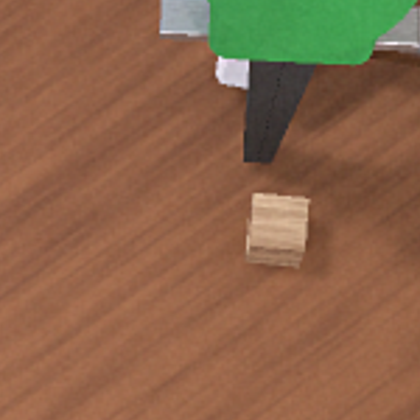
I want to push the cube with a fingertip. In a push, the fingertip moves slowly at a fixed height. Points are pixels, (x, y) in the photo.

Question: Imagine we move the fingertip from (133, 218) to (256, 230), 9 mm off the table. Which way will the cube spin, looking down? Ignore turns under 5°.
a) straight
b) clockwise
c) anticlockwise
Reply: a
